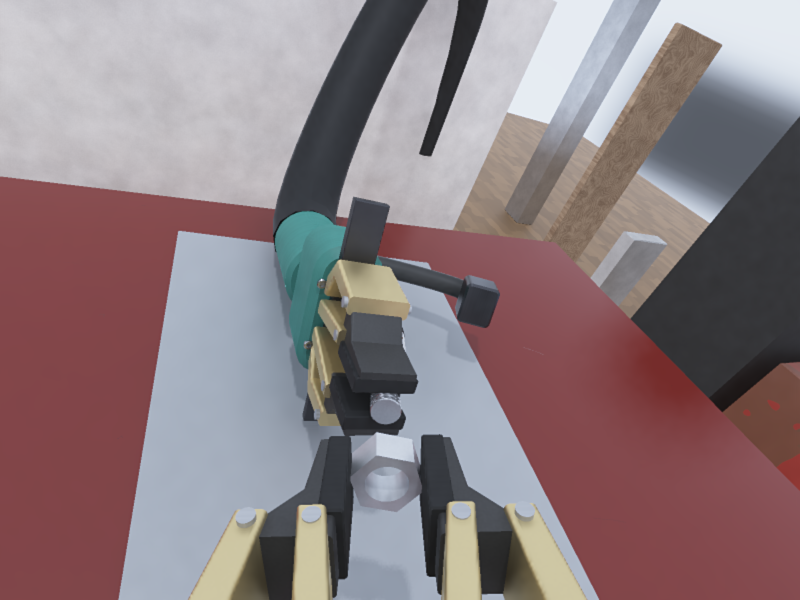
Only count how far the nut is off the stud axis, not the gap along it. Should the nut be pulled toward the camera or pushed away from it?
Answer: pushed

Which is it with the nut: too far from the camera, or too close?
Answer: Too close to the camera, 2.0 mm.
